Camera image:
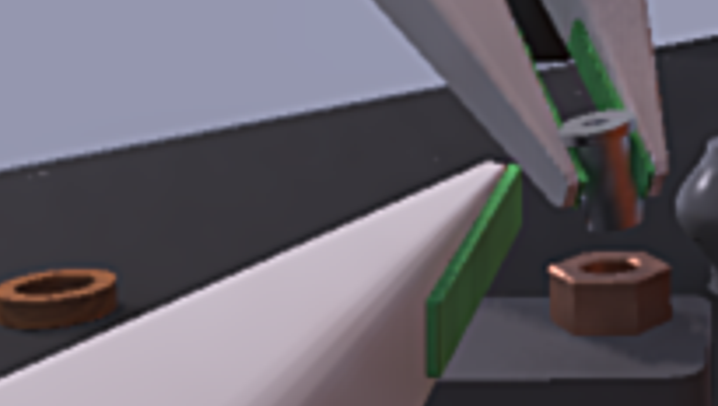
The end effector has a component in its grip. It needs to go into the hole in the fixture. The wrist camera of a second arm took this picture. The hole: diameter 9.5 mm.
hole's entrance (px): (609, 265)
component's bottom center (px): (616, 221)
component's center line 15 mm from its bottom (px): (597, 131)
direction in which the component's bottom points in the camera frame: [0.20, 0.96, 0.20]
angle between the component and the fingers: 55°
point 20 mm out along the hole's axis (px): (605, 142)
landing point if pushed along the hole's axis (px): (618, 272)
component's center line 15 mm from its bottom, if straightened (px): (613, 127)
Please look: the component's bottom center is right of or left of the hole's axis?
right
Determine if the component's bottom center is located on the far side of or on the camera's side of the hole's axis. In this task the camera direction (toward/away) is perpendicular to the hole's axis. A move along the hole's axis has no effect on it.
camera's side
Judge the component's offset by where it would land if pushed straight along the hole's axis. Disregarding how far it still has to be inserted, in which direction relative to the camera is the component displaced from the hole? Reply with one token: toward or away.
toward
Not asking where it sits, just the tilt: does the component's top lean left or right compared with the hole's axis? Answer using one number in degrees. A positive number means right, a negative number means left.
-10
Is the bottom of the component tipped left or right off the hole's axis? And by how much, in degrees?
right, 10°
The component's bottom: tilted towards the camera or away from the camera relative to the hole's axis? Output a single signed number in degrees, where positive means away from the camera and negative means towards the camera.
4
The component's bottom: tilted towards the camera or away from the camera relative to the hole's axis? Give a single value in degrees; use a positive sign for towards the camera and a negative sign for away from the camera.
-4
